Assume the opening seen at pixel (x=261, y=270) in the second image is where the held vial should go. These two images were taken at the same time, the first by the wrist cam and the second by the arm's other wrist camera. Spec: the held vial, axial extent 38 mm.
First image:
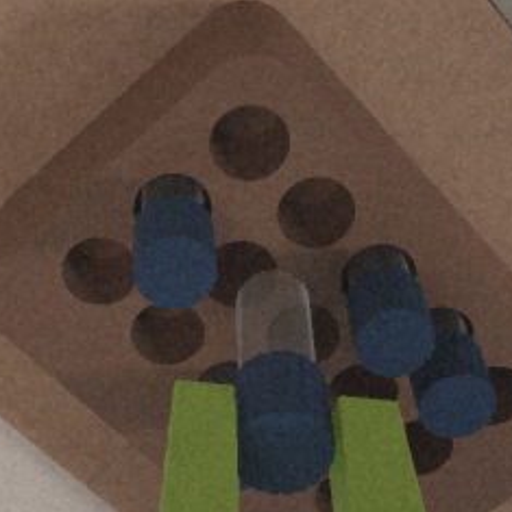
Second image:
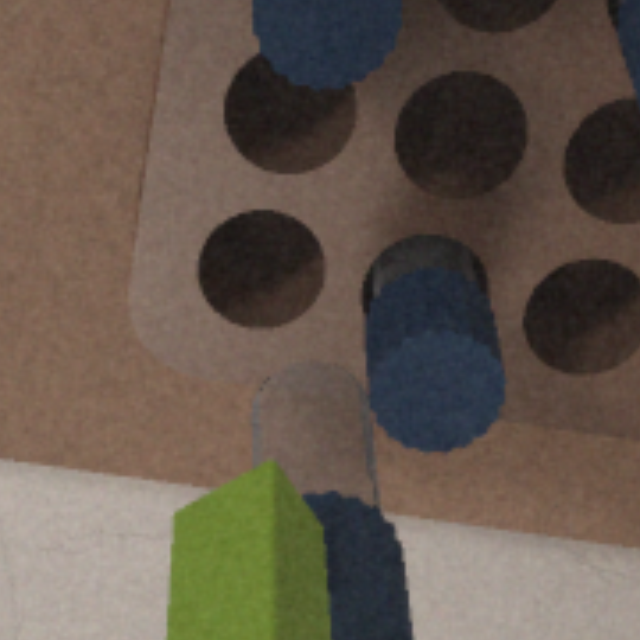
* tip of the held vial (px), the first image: (272, 299)
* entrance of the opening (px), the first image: (249, 143)
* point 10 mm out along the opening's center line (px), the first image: (253, 171)
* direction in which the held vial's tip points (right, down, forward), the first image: [0.02, -0.63, 0.77]
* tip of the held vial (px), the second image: (310, 408)
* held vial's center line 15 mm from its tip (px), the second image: (317, 499)
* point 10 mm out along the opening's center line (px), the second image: (261, 314)
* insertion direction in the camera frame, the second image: [0.04, -0.61, 0.79]
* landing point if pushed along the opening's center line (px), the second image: (303, 225)
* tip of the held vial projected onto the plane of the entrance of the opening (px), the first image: (255, 179)
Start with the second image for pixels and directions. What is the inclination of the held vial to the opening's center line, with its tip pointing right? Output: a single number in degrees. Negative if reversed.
-1
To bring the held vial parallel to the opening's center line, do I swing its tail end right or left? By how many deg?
left, 1 deg
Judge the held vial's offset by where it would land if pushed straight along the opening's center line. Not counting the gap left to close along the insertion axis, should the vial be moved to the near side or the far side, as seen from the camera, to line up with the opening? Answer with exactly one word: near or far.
far
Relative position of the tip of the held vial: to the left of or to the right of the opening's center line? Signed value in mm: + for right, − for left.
4.3
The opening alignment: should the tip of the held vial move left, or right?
left
